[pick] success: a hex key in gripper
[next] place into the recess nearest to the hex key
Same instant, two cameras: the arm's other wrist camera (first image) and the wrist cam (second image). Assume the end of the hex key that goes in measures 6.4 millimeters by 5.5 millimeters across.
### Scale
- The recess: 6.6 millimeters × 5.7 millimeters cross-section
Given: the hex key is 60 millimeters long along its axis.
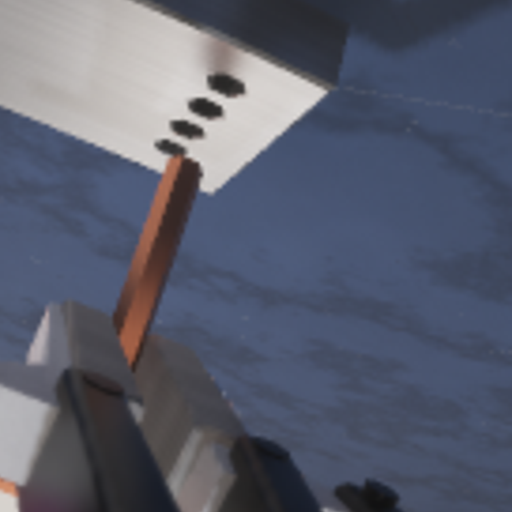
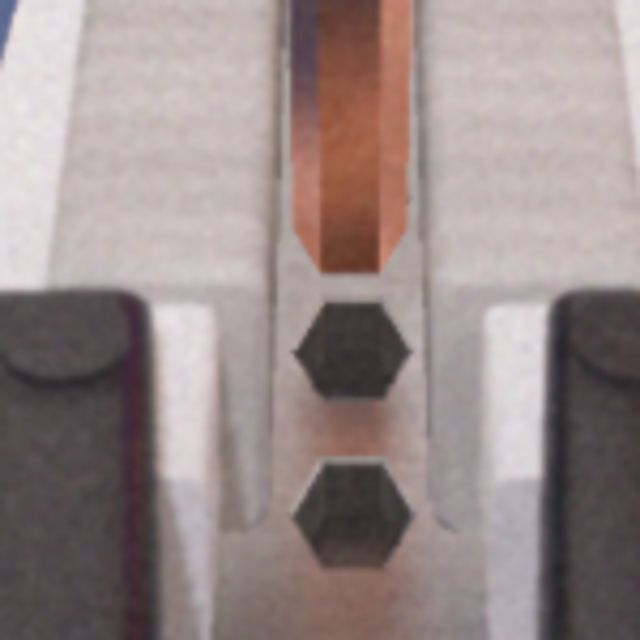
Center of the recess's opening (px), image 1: [206, 109]
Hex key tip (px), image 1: [186, 163]
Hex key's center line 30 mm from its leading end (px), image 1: [128, 332]
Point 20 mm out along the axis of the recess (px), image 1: [172, 213]
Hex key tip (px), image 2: [349, 233]
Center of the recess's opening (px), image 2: [352, 348]
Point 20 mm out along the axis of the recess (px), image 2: [351, 180]
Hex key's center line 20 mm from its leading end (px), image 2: [349, 33]
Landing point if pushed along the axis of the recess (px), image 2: [350, 312]
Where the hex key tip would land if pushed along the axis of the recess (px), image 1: [202, 114]
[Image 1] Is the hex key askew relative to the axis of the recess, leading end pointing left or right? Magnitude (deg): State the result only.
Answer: Right, 1°
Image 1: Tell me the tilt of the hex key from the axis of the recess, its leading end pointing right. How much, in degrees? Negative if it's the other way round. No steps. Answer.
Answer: 1
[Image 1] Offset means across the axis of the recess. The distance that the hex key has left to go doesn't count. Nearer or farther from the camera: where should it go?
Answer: nearer
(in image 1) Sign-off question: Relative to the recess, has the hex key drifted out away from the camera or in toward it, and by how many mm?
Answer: Out away from the camera, 2 mm
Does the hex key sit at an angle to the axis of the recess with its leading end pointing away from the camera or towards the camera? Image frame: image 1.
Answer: Towards
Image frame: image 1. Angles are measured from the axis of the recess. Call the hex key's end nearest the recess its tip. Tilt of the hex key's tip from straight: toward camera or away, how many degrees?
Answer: Toward, 3°
